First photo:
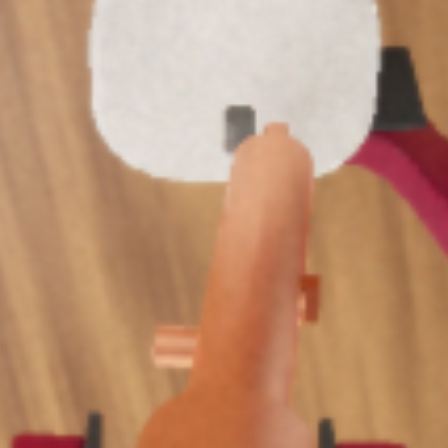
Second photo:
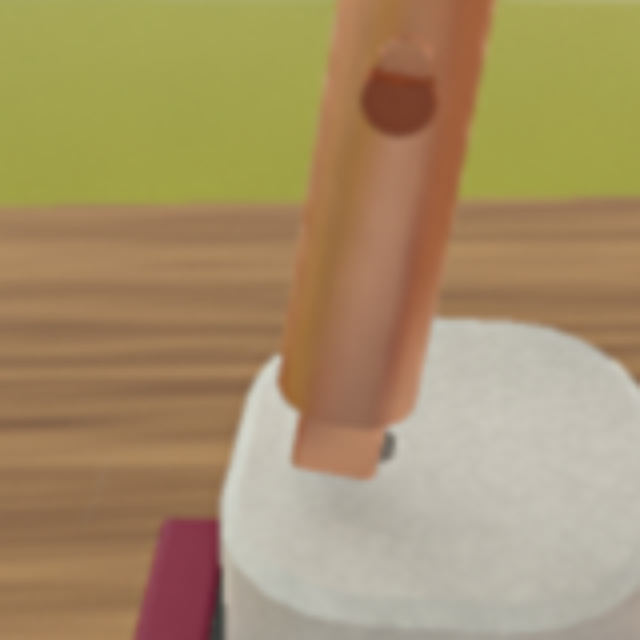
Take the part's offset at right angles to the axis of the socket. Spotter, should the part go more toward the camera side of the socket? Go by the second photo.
No
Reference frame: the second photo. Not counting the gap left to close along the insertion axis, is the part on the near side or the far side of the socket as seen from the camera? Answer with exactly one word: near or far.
near
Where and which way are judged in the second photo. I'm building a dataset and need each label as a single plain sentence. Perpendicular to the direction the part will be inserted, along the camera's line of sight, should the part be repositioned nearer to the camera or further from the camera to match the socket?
It should be repositioned further from the camera.
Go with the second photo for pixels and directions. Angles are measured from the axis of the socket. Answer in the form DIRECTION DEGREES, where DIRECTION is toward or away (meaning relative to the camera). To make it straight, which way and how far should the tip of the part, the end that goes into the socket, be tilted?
away 5
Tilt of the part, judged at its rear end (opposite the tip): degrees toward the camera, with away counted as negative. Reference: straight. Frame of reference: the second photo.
-5°
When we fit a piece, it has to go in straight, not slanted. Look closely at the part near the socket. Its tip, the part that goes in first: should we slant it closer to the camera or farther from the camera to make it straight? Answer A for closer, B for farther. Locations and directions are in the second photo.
B
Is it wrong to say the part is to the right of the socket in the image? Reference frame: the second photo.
Yes
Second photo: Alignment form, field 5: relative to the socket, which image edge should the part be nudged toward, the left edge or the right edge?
Right edge
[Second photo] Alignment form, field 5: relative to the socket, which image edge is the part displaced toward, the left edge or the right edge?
Left edge
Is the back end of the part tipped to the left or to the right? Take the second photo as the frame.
right
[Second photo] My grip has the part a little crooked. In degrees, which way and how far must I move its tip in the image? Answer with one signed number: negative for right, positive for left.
-9°
